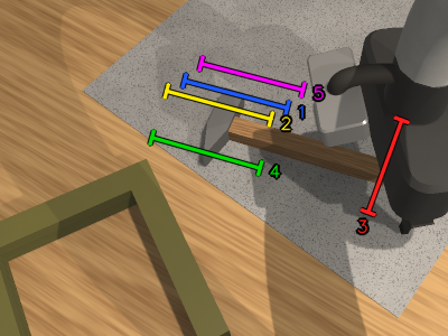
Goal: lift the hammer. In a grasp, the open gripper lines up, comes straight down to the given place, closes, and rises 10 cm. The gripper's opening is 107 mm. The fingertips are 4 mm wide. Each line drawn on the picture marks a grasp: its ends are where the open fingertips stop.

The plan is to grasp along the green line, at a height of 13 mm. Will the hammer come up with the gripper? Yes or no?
Yes
